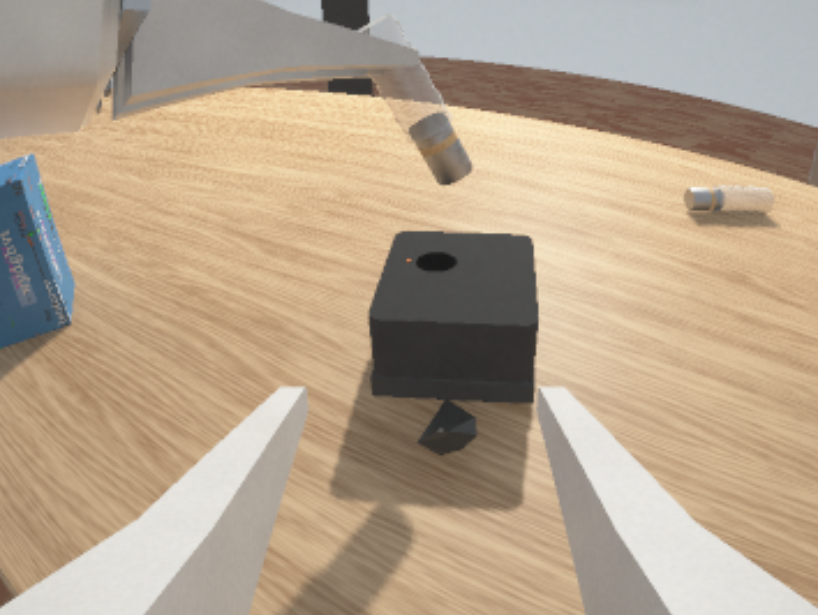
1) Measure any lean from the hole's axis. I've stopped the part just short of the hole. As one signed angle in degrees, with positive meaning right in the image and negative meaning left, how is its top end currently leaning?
-26°

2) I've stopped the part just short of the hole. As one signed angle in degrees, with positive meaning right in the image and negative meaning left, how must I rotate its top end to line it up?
26°

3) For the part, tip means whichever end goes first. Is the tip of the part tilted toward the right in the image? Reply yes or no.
yes

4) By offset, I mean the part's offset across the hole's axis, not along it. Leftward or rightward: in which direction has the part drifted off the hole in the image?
Rightward

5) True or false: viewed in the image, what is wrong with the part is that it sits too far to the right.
True

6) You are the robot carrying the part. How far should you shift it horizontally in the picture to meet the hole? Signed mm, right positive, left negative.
-8.0 mm
